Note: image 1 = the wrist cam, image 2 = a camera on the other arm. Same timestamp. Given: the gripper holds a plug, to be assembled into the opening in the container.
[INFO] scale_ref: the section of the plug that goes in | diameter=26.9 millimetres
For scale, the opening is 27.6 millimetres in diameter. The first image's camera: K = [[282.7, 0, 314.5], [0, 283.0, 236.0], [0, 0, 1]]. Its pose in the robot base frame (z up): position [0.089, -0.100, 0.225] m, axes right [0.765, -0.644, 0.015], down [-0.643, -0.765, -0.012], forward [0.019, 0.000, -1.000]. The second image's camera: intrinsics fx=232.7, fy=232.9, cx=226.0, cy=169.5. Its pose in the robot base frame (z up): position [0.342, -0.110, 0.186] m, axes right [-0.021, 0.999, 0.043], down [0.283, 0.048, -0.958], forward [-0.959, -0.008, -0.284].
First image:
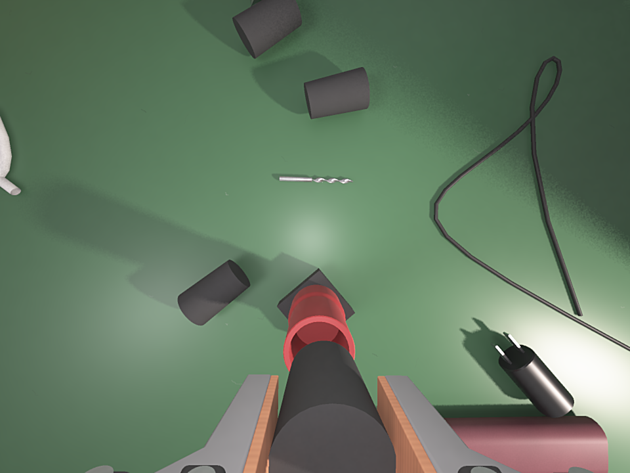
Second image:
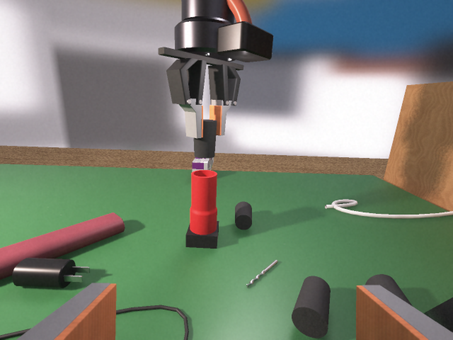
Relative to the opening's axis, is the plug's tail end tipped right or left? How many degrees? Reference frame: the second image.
0°

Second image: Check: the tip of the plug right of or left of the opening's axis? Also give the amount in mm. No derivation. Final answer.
0 mm

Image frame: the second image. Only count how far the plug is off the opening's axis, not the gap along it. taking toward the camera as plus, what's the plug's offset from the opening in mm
+1 mm

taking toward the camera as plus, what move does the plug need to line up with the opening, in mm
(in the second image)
-1 mm
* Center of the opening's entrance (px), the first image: x=319, y=351
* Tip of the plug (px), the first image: x=323, y=374
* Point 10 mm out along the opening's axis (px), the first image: x=319, y=361
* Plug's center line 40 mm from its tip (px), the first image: x=331, y=456
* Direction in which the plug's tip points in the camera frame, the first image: [-0.01, 0.01, 1.00]
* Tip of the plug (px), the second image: x=204, y=155
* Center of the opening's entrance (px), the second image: x=204, y=173
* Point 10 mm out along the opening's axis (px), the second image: x=204, y=165
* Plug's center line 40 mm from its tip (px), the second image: x=205, y=123
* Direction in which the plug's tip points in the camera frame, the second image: [-0.04, 0.96, 0.28]
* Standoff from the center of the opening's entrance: 23 mm
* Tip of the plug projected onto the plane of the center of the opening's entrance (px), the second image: x=204, y=173
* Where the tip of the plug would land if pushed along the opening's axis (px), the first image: x=321, y=350

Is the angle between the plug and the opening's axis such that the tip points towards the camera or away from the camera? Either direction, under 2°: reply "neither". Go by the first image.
neither
